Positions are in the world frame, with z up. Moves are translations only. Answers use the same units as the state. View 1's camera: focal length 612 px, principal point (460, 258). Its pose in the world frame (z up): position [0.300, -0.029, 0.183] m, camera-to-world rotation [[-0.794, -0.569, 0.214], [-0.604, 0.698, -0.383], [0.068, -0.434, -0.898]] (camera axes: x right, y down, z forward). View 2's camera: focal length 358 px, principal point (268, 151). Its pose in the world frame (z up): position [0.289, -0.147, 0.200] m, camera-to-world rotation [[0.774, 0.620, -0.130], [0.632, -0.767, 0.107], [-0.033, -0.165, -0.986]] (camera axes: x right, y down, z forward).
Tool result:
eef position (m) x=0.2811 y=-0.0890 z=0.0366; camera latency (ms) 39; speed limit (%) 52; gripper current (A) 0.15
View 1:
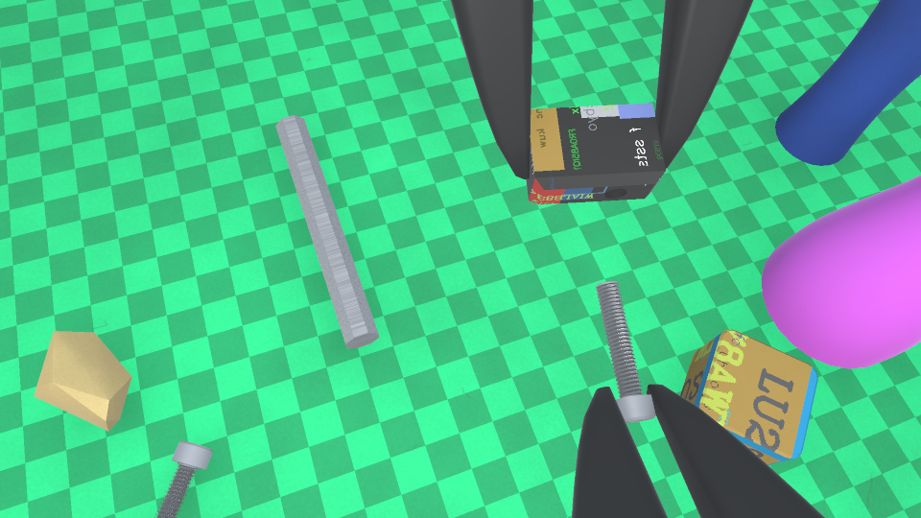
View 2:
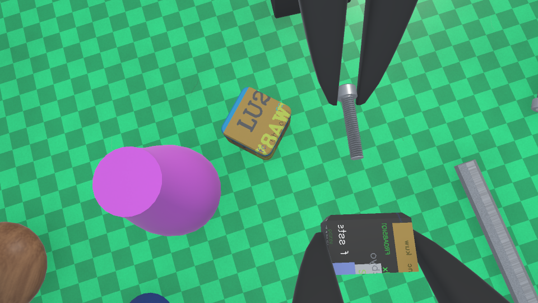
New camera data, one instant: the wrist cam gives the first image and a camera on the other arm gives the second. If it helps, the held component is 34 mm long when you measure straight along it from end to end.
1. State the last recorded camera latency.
39 ms

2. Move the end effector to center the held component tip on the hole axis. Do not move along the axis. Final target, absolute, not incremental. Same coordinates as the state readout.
x=0.2767 y=-0.0926 z=0.0382
